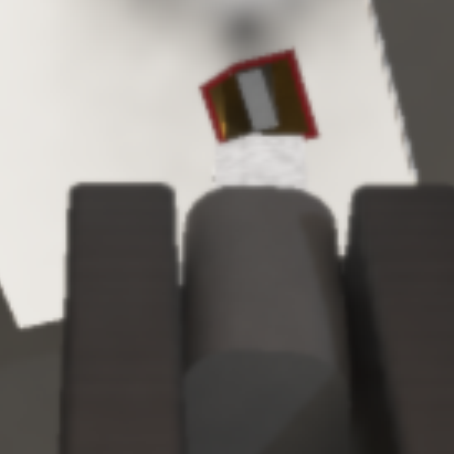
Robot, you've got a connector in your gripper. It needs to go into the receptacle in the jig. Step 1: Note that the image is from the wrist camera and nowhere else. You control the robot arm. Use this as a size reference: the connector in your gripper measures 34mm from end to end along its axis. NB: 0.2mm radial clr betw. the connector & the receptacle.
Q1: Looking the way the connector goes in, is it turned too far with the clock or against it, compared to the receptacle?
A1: With it

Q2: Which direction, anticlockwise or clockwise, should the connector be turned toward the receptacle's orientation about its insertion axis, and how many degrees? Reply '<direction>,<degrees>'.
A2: anticlockwise,18

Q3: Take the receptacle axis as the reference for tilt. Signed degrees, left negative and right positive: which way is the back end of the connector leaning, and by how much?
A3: -2°

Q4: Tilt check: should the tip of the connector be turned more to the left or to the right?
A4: left

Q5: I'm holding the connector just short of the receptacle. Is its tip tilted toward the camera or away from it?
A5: Away from the camera.

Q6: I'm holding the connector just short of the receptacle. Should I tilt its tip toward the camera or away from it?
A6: Toward the camera.

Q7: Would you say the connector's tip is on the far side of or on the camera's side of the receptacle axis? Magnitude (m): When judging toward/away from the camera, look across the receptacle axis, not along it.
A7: 0.0004 m to the camera's side

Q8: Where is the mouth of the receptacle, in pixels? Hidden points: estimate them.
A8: (257, 105)

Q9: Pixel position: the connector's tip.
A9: (257, 175)

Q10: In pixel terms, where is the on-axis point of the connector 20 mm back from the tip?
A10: (260, 305)

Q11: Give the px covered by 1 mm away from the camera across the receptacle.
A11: 9.3

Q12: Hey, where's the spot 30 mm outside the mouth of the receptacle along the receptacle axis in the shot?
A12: (277, 321)

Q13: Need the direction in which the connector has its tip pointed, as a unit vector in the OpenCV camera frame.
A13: [0.07, -0.45, 0.89]

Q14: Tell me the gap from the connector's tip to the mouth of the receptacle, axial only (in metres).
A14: 0.0114

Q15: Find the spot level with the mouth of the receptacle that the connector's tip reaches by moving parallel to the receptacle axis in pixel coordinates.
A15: (251, 102)

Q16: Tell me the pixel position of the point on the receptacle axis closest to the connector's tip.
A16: (264, 178)

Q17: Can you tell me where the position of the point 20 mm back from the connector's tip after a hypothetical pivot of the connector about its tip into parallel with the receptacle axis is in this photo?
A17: (270, 330)
